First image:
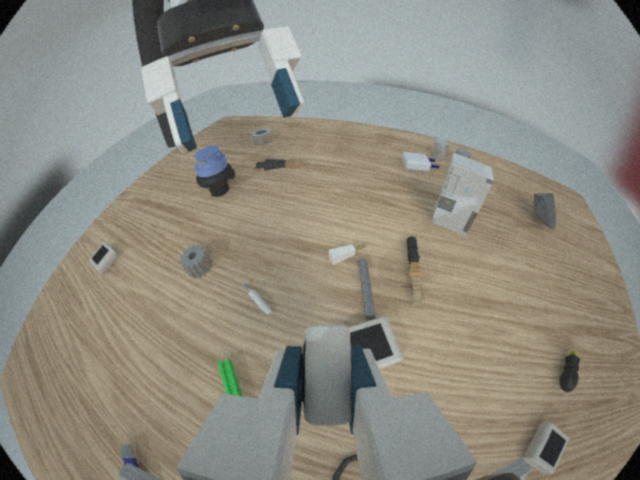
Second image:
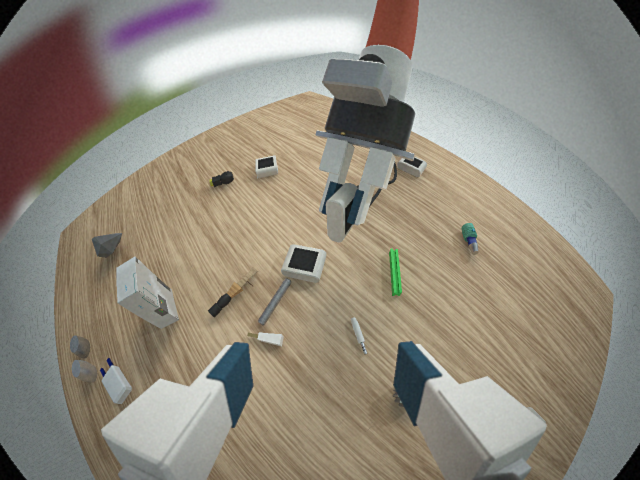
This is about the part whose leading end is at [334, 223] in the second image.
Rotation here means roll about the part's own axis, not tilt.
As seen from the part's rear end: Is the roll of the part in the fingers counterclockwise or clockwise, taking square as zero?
Clockwise
